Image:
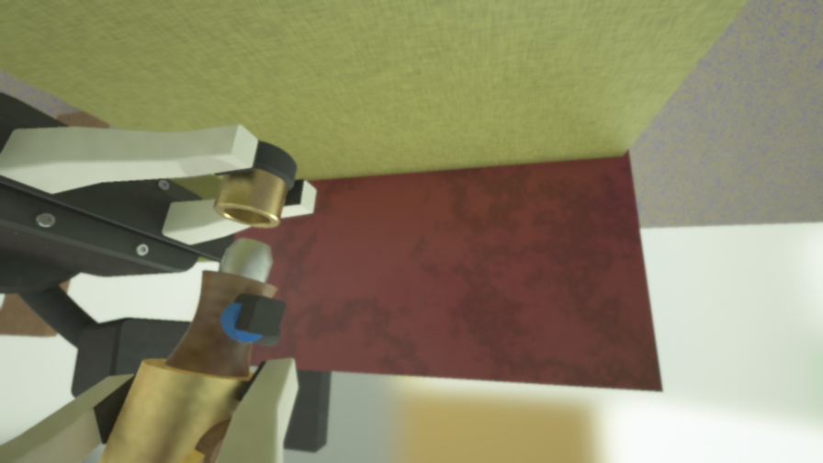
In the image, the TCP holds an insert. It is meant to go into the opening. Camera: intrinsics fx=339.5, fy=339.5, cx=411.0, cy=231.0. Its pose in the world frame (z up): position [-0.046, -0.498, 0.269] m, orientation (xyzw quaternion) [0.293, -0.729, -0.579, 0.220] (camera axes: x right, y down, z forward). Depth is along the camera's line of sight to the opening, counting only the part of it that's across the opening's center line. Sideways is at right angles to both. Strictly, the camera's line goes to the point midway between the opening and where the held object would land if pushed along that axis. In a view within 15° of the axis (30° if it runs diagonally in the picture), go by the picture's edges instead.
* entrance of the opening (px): x=247, y=217
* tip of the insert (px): x=254, y=243
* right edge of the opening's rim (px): x=270, y=222
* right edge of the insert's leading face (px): x=270, y=248
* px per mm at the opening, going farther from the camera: 0.8
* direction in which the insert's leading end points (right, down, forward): [0.18, -0.92, 0.35]
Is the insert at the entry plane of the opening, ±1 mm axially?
no
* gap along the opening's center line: 8.7 mm
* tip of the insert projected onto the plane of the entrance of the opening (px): x=261, y=219
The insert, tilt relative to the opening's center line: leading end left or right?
right
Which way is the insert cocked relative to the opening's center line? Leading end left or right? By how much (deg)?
5 degrees right
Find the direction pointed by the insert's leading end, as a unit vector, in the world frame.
[-0.20, -0.02, -0.98]
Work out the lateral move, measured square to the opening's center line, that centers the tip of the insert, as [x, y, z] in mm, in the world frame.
[3.7, 2.6, -0.4]
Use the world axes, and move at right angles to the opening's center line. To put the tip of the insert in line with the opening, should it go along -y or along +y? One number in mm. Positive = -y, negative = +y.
-2.6
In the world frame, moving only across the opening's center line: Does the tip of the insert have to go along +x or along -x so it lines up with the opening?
+x
